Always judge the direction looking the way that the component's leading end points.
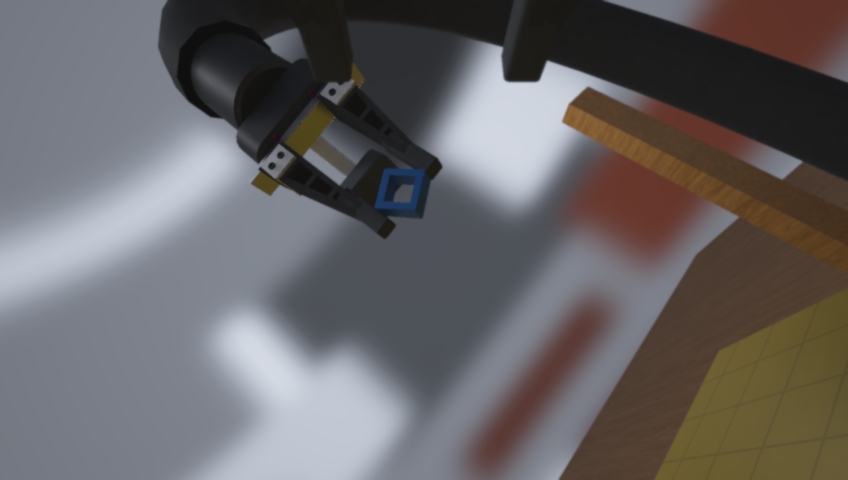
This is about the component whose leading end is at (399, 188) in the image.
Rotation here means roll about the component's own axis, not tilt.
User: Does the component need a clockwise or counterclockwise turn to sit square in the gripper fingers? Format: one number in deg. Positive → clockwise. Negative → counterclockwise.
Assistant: -29
